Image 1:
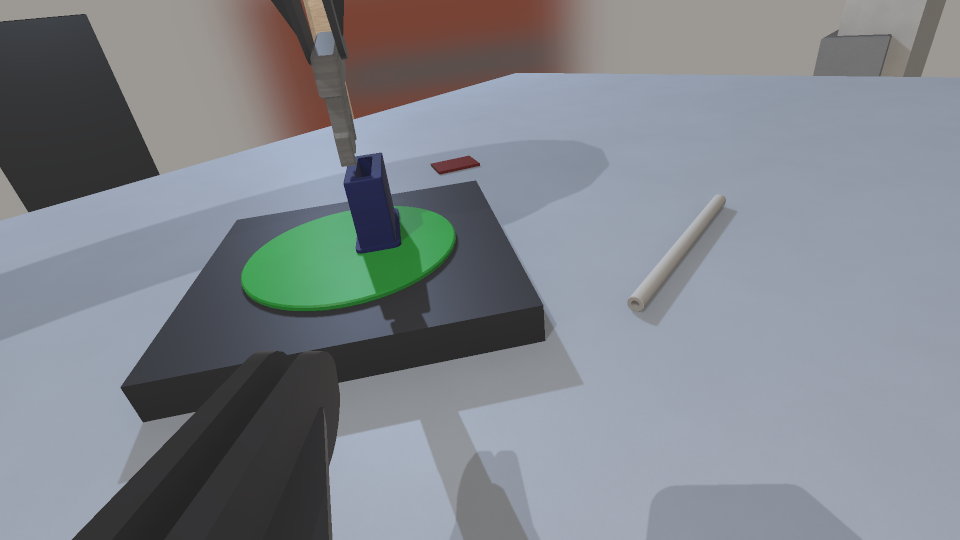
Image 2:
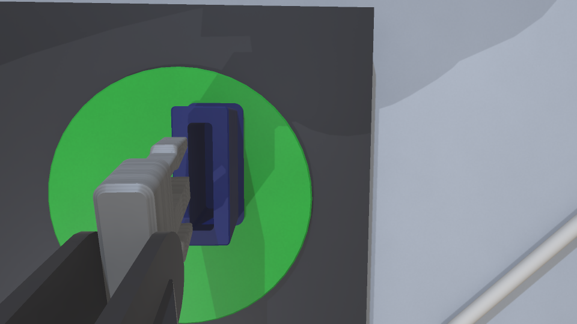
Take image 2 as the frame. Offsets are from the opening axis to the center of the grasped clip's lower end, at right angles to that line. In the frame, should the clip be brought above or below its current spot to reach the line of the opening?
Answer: Above
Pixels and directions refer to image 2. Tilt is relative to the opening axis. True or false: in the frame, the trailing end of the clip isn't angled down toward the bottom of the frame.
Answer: False
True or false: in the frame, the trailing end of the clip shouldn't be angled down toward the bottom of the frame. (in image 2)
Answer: True
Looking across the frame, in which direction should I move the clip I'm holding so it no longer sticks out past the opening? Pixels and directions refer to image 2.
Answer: To the right.
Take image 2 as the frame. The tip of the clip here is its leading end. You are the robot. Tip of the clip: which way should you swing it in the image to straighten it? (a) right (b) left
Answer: a
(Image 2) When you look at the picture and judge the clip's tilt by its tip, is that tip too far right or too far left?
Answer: The tip is too far left.
